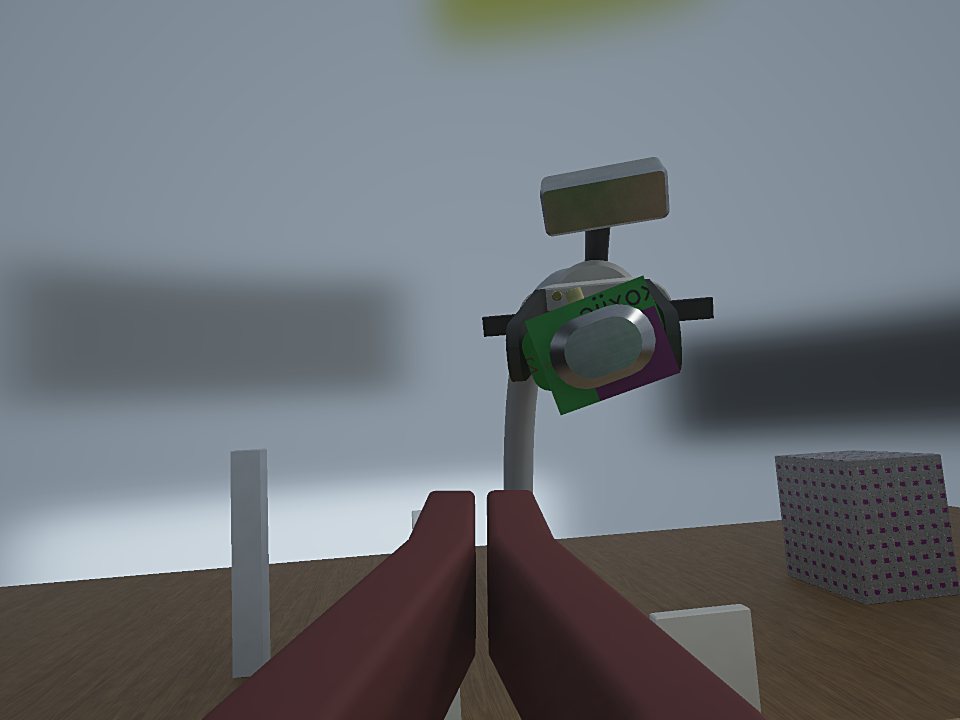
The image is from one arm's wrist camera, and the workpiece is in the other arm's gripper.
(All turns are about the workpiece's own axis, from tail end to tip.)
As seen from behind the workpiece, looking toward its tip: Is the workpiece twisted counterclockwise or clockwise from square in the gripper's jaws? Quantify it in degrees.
Clockwise, 16.4 degrees
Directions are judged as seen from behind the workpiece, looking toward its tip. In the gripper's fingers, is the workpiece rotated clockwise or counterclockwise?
Clockwise
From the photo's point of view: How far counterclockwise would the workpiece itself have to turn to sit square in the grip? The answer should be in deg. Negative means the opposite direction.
-16.4
